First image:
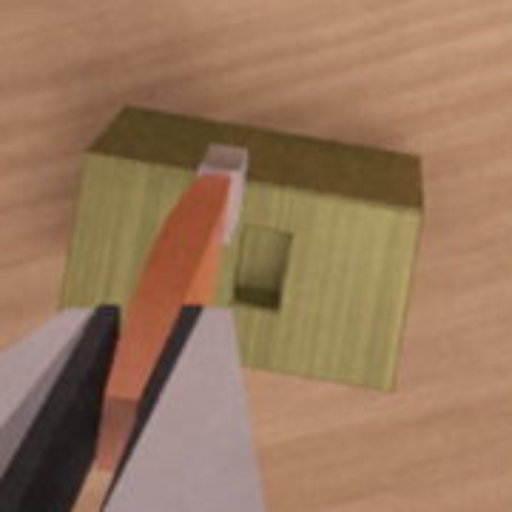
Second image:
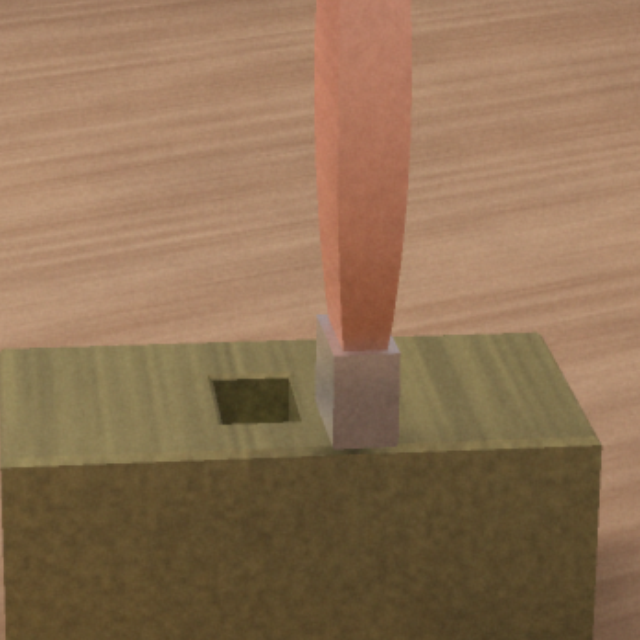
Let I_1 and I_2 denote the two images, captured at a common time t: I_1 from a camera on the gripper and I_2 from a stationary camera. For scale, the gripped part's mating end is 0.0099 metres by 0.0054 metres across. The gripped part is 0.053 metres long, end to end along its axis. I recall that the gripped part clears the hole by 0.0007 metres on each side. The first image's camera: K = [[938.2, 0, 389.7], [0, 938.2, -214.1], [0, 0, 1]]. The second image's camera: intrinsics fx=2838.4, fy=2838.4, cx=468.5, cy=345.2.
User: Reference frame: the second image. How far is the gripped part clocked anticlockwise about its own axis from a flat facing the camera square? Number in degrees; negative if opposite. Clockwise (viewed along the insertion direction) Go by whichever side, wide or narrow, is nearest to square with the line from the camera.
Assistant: 9
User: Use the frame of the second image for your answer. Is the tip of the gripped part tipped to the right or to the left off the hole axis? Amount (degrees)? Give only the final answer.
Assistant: 0°
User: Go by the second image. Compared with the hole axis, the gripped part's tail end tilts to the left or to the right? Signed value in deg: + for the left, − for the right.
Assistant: 0
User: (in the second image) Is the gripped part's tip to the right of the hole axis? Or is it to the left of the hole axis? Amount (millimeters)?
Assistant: Right, 8.5 mm
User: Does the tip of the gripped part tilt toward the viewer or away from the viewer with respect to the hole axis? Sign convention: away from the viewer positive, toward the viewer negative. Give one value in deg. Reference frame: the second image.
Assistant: 0
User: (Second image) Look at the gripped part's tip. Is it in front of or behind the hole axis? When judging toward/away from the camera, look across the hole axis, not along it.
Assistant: In front
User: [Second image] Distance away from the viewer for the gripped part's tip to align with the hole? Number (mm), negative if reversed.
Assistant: 12.2
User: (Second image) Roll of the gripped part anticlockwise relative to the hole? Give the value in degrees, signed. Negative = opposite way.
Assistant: 2
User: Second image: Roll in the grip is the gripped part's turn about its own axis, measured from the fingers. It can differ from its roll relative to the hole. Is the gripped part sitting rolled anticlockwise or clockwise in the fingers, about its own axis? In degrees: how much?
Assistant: Clockwise, 8°
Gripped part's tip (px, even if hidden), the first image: (225, 179)
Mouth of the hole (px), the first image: (260, 269)
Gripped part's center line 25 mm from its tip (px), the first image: (187, 269)
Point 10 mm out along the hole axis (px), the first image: (250, 307)
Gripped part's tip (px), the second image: (356, 426)
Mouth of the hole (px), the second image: (256, 397)
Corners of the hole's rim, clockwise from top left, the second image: (212, 375), (288, 373), (302, 419), (223, 422)
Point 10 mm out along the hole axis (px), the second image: (256, 289)
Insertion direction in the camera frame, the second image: [-0.03, 0.94, 0.35]
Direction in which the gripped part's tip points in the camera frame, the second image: [-0.03, 0.94, 0.35]
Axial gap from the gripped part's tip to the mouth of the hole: 2.2 mm
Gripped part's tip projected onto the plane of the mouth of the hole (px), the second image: (355, 451)
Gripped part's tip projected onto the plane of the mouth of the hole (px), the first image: (227, 173)
